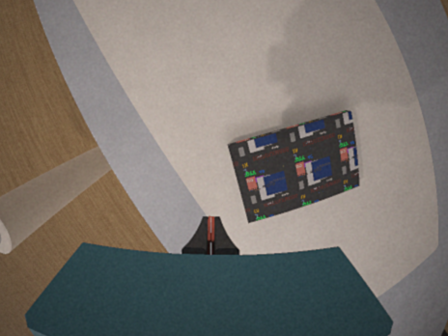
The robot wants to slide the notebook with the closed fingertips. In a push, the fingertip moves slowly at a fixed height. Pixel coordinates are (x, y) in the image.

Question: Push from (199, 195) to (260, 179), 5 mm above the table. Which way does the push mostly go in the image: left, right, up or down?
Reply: right

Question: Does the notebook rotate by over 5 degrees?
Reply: No
